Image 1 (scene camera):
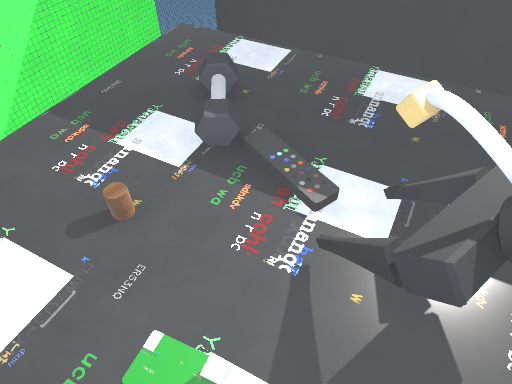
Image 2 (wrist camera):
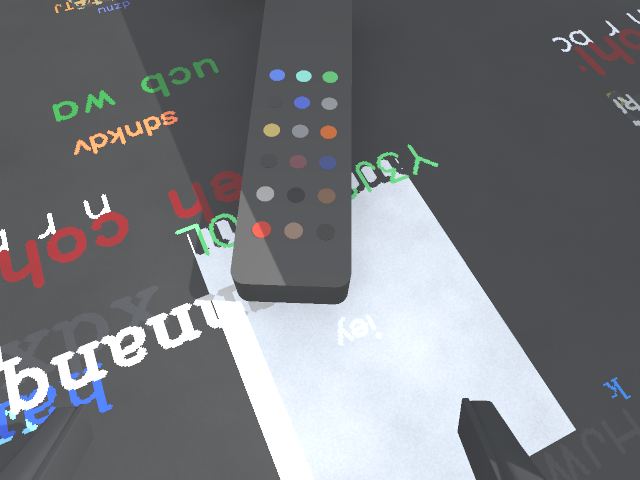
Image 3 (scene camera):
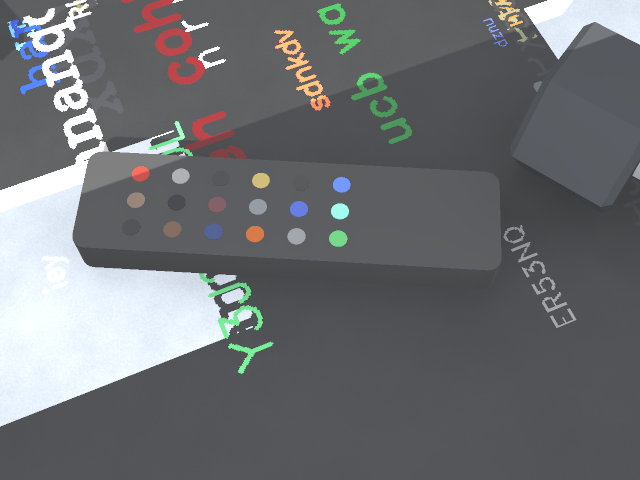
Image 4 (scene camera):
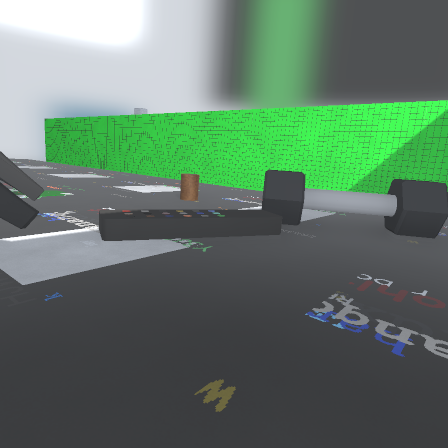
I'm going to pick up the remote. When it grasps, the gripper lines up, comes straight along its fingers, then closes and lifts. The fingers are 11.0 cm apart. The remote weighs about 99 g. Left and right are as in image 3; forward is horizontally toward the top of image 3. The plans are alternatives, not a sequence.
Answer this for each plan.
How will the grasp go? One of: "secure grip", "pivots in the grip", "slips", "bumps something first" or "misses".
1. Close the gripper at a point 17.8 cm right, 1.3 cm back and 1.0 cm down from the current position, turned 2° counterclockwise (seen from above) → secure grip
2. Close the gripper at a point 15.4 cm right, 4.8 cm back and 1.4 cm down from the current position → bumps something first
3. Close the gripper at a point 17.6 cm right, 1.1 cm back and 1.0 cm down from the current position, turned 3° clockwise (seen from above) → secure grip
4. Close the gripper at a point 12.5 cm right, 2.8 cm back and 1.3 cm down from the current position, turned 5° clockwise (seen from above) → secure grip
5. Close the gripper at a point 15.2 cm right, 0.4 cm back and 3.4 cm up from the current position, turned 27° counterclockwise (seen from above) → misses
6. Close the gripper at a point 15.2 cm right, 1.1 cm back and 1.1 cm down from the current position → secure grip
